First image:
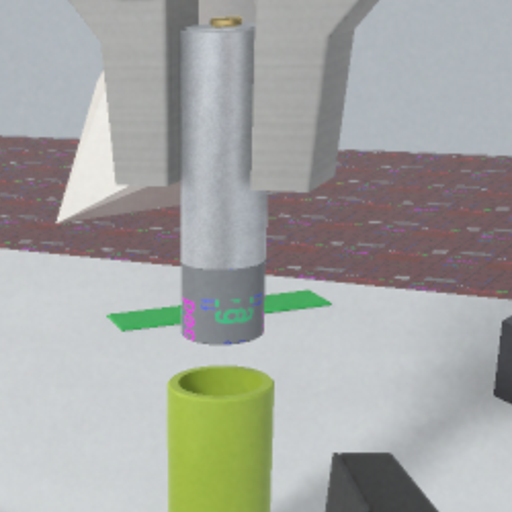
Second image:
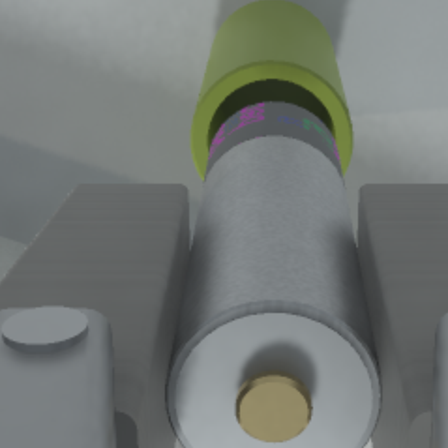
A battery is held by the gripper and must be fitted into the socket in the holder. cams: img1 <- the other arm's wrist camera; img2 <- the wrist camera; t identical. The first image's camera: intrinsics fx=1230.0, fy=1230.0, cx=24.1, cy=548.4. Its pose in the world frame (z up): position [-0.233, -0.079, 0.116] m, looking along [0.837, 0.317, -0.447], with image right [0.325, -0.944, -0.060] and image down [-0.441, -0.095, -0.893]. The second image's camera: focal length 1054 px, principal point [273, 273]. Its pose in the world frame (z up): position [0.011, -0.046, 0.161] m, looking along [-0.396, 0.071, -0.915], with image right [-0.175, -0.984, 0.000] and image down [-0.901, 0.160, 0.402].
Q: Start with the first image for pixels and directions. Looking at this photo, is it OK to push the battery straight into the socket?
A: Yes. It's lined up and straight, so push it straight in.
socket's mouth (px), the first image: [220, 381]
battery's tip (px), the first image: [222, 333]
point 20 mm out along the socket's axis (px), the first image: [221, 270]
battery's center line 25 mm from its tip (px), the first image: [224, 188]
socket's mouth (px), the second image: [271, 142]
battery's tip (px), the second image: [273, 165]
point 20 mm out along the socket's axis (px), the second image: [271, 201]
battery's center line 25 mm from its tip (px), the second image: [273, 253]
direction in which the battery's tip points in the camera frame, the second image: [0.00, -0.40, 0.92]
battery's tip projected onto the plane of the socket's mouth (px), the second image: [273, 141]
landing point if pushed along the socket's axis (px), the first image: [221, 381]
